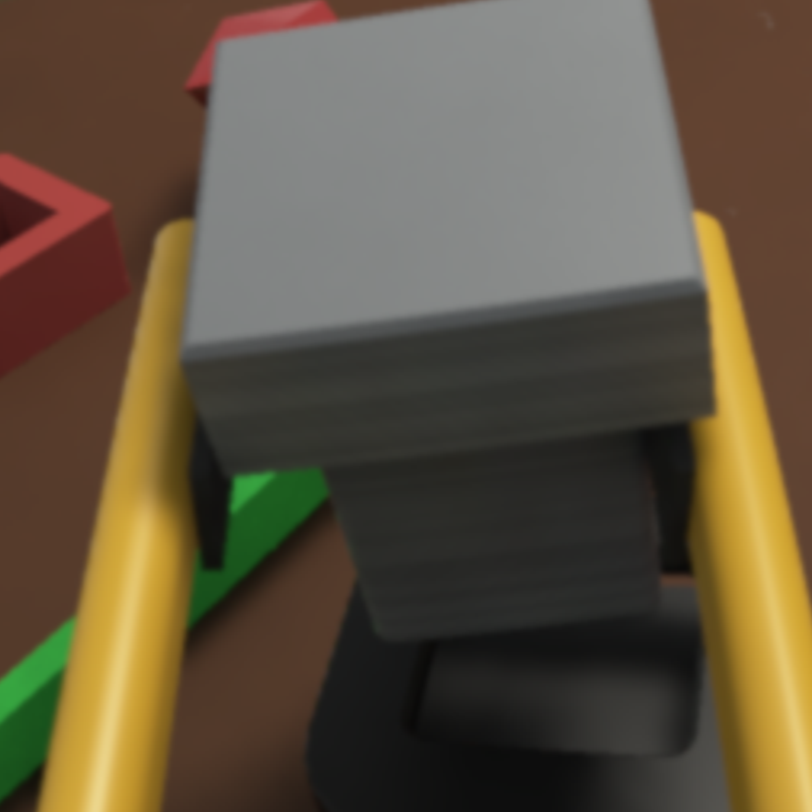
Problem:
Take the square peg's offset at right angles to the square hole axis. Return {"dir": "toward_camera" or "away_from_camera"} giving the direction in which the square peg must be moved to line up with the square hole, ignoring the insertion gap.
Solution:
{"dir": "toward_camera"}

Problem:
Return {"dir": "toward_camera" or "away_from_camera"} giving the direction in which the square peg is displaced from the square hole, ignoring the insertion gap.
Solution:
{"dir": "away_from_camera"}

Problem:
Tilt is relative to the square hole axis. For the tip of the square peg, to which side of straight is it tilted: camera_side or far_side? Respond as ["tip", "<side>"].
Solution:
["tip", "far_side"]

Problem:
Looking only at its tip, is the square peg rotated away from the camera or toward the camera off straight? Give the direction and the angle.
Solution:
Away from the camera, 10°

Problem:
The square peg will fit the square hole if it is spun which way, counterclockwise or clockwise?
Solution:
clockwise

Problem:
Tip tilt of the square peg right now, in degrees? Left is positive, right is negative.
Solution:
-4°

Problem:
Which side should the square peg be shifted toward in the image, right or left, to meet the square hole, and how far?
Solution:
Right, 5 mm
